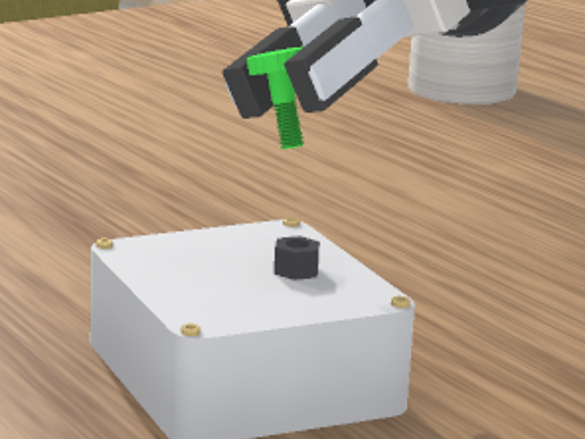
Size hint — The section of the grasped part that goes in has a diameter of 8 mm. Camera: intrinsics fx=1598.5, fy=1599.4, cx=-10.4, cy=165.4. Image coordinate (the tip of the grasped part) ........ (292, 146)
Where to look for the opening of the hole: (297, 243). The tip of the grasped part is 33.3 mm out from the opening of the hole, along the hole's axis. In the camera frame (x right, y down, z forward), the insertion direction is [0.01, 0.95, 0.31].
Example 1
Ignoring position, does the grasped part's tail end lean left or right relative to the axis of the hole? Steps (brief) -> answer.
Leading end at (292, 146)
30 mm back along its center line: (276, 57)
If it were straight, that would be at (297, 58)
The difference has a component of 20.8 px left
At about 3.12 px/mm, that's 20.8 / 3.12 = 6.7 mm
Its tail end leans asin(6.7 / 30) = 13° that way, so its leading end points right
Answer: Left

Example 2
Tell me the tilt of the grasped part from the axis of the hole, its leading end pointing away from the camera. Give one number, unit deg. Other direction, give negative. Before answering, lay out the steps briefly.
If it were straight, the grasped part would be seen about 73° from end-on
It's seen about 83° from end-on
Its tail end leans 83 - 73 = 10° away from the camera, so its leading end points toward the camera
Answer: -10

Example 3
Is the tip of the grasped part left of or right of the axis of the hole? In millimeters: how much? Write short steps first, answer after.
Leading end at (292, 146), hole at (297, 243)
Gap along the axis ≈ 33.3 mm
Pushed straight in, it lands at (287, 241)
Its miss has a component of 9.7 px left
Scale that way ≈ 3.03 px/mm
Offset = 9.7 / 3.03 = 3.2 mm
Answer: Left, 3.2 mm
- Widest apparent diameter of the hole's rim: 25 px
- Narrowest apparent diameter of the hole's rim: 9 px
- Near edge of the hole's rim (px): (297, 248)
